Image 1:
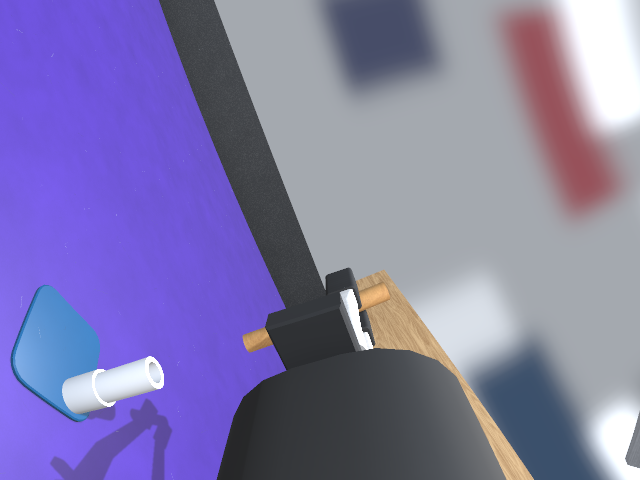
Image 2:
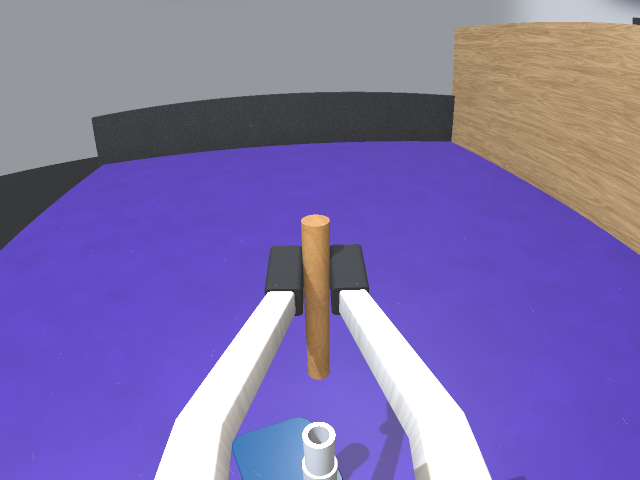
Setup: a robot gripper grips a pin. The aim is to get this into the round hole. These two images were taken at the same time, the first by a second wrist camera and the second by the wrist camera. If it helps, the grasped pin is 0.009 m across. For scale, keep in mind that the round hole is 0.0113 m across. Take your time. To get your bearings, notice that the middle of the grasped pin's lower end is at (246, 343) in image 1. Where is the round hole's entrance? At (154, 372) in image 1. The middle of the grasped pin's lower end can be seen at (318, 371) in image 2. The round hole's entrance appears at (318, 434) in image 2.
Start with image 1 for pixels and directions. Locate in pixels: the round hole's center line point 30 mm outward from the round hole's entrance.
(205, 356)

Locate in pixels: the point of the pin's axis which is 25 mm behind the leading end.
(296, 325)

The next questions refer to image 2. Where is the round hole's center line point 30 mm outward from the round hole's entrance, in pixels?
(317, 401)

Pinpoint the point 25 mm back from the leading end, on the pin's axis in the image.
(317, 327)

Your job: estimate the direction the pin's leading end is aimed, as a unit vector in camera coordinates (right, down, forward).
[0.01, 0.88, 0.47]

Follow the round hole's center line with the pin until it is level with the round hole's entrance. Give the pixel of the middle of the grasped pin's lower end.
(320, 434)

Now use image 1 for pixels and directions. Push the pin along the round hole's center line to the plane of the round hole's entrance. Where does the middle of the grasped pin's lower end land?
(155, 373)

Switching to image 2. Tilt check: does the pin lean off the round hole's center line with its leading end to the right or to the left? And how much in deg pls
0.0 degrees
